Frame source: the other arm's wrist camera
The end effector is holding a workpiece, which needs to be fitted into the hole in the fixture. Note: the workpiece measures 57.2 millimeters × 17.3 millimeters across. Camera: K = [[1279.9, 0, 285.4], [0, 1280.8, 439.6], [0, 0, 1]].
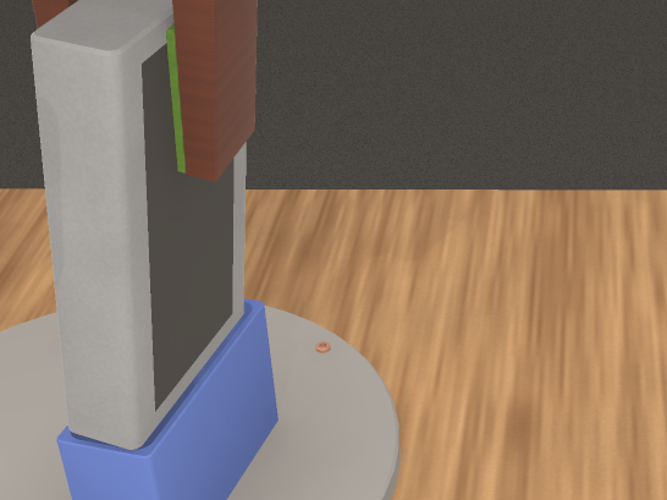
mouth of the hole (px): (166, 366)
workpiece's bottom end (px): (161, 368)
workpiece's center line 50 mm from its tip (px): (154, 169)
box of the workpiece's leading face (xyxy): [68, 296, 243, 451]
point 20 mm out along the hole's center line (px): (152, 290)
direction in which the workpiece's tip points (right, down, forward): [-0.04, 0.76, 0.65]
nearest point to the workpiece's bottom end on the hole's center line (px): (165, 360)
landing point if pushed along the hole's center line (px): (162, 373)
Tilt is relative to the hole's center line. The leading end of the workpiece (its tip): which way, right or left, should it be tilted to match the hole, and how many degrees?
Right, 7°
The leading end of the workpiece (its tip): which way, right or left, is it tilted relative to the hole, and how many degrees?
Left, 7°
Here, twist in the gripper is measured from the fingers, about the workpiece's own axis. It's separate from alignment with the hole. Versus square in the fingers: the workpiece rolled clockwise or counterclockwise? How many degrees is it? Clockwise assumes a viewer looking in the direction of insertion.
0°
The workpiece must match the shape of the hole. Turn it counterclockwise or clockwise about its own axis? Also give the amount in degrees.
0°
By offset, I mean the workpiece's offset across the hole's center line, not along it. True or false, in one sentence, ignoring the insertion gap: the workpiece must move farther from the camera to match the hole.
True, it must move farther from the camera.
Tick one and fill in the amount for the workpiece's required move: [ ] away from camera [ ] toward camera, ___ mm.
Away from camera, 2.8 mm
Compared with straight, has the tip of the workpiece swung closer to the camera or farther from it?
farther
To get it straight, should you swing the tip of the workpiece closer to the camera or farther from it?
closer
